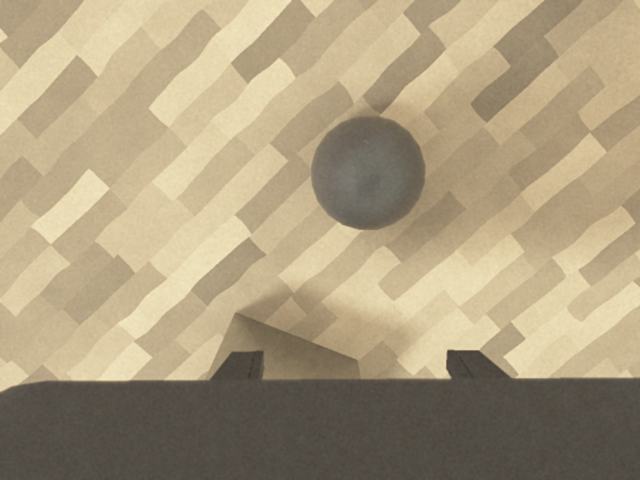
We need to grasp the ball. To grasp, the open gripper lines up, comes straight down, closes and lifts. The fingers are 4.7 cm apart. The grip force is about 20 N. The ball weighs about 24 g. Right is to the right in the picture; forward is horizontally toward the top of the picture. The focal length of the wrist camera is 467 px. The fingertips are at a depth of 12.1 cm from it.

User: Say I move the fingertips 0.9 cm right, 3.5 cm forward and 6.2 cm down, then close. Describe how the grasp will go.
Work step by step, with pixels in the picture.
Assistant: Open fingertips: (303, 193) and (430, 192)
Their height above the table: 2.3 cm
Way in: clear.
The fingers overlap it by 1.8 cm from their tips.
Width at the pads: 4.0 cm
Once gripped, the pads press on it about 20° from head-on.
Weight: about 24 g
Center of mass: (367, 173), 0.7 cm horizontally from the middle of where it's gripped
The pads can hold that.
Answer: It's held firmly, and lifts cleanly.
